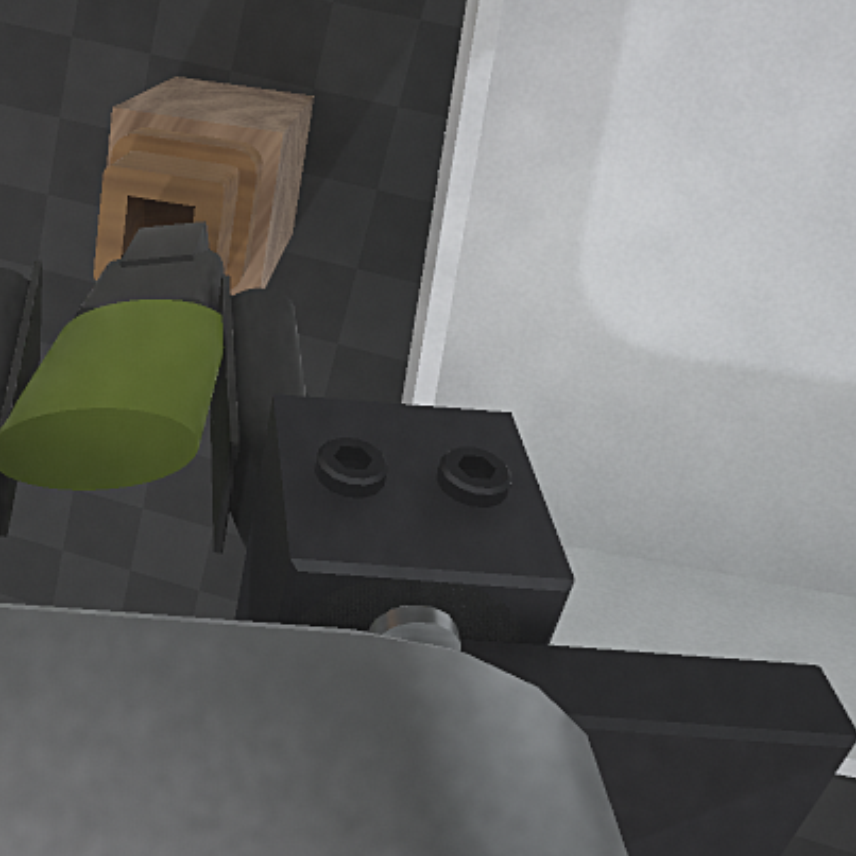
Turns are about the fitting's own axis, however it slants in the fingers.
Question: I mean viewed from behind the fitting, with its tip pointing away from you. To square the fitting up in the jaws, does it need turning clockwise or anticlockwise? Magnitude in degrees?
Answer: Clockwise, 13°
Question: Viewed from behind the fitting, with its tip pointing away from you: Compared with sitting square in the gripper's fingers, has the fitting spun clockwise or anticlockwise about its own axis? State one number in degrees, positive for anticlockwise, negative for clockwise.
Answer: 13
